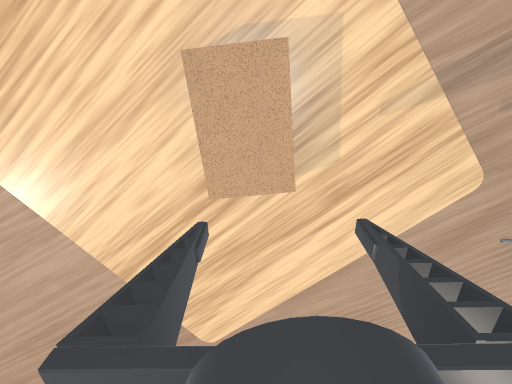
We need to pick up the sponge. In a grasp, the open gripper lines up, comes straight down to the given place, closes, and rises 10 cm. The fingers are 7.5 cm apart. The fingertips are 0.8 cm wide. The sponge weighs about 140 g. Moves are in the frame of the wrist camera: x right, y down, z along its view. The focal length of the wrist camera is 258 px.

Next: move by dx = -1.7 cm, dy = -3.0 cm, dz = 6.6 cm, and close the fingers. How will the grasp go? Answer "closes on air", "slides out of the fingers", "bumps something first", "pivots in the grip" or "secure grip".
secure grip

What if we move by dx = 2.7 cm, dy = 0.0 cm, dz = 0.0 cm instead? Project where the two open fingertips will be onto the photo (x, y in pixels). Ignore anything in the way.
(259, 228) and (407, 225)

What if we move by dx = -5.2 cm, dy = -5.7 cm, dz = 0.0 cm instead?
(107, 118) and (252, 114)

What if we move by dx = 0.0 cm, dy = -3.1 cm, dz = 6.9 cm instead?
(224, 175) and (321, 173)

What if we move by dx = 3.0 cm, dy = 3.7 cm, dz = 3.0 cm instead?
(265, 279) and (385, 278)

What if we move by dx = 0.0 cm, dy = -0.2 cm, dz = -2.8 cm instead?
(195, 233) and (382, 229)

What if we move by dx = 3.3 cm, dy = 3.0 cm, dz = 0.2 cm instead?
(272, 286) and (418, 284)

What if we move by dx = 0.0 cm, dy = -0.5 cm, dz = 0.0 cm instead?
(208, 218) and (355, 215)

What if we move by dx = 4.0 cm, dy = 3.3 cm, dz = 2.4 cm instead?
(281, 277) and (406, 275)
